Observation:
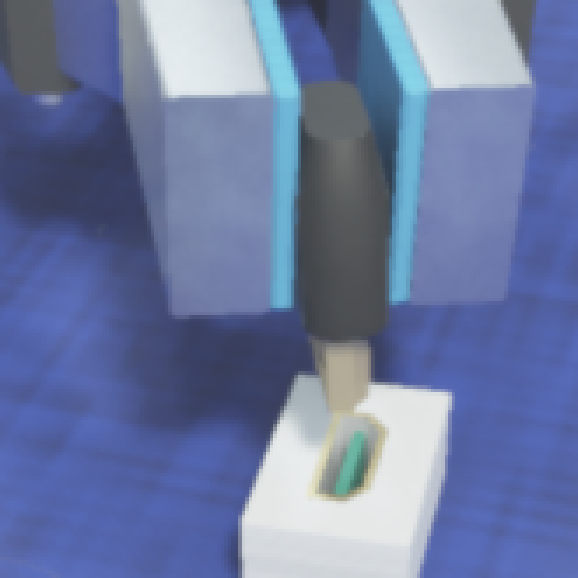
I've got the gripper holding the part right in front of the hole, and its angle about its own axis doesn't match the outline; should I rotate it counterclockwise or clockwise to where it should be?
Rotate it 20.2° clockwise.

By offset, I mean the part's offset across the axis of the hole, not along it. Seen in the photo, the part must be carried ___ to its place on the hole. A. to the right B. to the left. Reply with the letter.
A

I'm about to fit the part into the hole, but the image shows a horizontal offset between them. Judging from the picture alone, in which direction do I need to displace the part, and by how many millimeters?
Right, 1.3 mm.

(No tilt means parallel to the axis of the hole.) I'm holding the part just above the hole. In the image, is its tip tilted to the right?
Yes

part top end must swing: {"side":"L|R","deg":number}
{"side":"R","deg":2.2}
